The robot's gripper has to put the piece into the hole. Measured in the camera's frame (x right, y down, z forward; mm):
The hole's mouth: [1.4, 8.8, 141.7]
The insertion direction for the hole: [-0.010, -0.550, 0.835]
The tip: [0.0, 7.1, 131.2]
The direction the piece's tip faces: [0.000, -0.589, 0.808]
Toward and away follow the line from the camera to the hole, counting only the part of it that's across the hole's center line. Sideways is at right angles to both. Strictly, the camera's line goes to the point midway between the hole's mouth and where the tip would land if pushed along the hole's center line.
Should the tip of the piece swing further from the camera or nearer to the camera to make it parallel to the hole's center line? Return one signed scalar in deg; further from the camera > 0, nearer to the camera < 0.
3
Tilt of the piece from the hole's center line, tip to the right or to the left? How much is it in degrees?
1° right
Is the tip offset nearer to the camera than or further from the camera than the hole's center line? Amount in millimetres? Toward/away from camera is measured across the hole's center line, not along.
7.3 mm nearer
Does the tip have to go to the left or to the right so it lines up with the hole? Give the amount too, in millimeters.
1.3 mm right
